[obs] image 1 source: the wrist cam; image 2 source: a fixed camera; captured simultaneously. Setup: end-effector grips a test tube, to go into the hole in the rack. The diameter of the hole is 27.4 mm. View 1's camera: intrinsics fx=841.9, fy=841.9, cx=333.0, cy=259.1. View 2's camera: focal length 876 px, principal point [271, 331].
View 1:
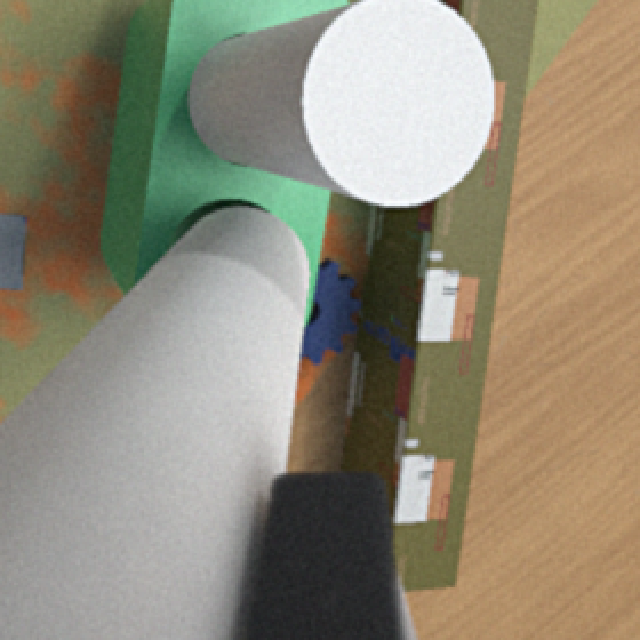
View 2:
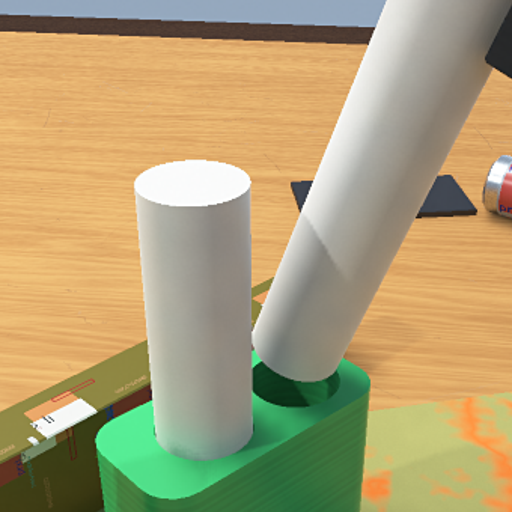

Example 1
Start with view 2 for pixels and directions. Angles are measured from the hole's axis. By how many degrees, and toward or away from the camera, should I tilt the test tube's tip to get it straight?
11 degrees, toward the camera.
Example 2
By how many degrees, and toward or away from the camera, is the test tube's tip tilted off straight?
11 degrees, away from the camera.
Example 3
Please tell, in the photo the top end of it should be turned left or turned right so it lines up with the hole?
left
